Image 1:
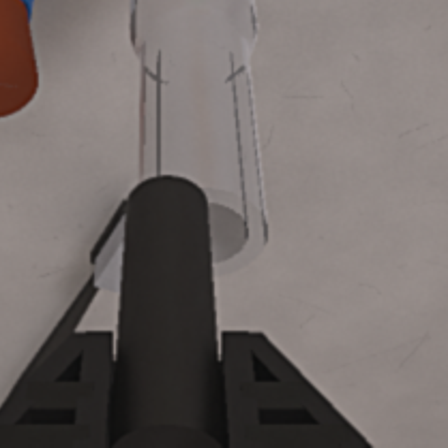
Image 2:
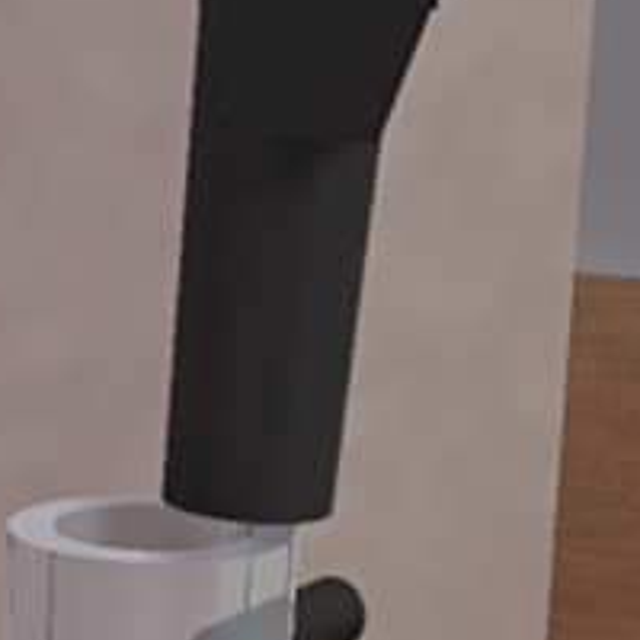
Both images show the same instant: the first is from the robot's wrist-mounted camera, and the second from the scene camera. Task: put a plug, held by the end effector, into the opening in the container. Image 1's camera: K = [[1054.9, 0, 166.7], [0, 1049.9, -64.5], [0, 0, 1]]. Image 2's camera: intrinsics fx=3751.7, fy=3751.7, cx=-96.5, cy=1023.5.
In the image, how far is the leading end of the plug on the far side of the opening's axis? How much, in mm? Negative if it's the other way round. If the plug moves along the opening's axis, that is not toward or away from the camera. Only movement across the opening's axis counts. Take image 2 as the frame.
+5

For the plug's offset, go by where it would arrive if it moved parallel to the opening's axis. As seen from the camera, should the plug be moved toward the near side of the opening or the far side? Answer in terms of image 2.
near

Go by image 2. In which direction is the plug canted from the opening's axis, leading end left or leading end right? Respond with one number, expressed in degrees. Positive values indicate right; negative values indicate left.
-3

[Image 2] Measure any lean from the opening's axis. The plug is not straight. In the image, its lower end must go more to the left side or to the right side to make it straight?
right

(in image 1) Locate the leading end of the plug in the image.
(167, 206)

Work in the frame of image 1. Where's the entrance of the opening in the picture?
(202, 234)

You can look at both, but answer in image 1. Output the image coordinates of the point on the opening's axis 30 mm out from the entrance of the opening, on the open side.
(211, 443)

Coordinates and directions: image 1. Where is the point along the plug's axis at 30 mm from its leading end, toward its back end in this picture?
(167, 405)

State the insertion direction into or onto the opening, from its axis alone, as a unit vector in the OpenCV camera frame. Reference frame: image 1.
[-0.01, -0.55, 0.84]

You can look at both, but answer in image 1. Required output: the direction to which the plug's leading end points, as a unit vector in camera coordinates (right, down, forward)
[0.00, -0.50, 0.87]

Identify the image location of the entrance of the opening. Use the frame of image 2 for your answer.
(151, 527)

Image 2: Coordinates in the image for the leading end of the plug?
(246, 504)

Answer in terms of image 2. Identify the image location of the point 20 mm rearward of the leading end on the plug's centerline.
(280, 184)

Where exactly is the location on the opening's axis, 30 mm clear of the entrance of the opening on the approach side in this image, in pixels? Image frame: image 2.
(169, 30)

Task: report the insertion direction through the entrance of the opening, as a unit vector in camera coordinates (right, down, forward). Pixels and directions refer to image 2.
[-0.01, 0.93, 0.36]

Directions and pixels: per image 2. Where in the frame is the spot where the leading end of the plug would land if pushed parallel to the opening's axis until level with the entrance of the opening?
(246, 511)

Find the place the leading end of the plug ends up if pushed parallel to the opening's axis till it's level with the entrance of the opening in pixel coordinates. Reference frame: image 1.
(167, 203)

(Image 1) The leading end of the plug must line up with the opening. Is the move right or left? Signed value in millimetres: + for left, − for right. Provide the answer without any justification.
-5

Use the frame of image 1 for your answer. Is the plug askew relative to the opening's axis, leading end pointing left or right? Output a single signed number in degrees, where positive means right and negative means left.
0
